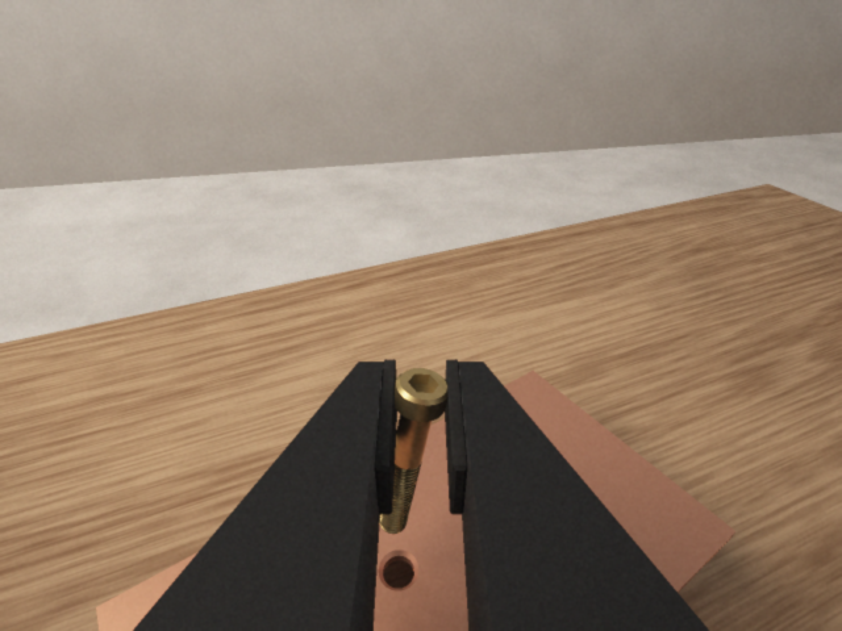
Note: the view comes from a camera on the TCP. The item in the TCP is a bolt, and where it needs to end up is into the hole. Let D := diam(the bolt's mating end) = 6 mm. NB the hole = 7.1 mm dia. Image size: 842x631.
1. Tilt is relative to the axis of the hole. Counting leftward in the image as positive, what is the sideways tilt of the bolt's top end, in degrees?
-9.9°

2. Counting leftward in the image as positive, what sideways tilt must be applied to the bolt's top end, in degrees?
9.9°

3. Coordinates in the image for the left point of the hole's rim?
(382, 571)

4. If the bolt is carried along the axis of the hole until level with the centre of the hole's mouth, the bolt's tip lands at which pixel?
(394, 553)

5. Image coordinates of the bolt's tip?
(392, 521)

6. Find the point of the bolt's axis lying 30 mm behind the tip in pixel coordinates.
(415, 420)

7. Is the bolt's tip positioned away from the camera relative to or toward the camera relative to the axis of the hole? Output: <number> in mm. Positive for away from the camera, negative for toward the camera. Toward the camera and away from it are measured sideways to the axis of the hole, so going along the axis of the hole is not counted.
3.7

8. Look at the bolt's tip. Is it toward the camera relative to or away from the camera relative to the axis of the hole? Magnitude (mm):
Away, 3.7 mm

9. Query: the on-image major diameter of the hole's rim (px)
33 px

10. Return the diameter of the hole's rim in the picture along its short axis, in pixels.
32 px

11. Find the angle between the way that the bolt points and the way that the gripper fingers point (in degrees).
94.3°

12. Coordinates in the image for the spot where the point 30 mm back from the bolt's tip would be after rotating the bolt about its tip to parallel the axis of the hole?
(386, 428)

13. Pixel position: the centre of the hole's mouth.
(398, 569)

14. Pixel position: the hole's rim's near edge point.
(399, 586)

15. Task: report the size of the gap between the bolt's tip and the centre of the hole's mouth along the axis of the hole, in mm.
13.2 mm

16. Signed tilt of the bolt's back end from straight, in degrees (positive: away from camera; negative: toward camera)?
+3.4°

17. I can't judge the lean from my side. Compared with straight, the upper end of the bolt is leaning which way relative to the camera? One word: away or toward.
away
